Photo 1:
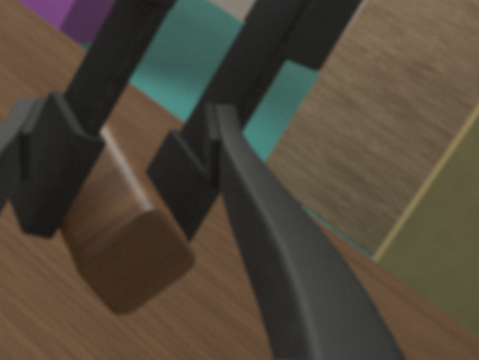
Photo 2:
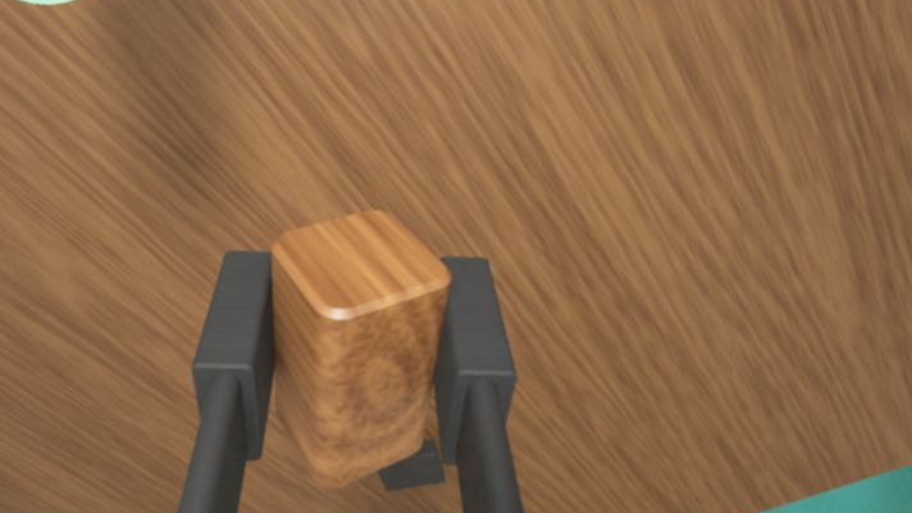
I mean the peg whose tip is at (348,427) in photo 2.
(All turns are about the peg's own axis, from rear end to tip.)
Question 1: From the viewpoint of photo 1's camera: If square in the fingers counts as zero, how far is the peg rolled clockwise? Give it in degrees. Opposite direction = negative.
+30

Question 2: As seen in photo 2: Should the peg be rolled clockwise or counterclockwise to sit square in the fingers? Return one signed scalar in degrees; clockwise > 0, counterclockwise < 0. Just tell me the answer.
+30
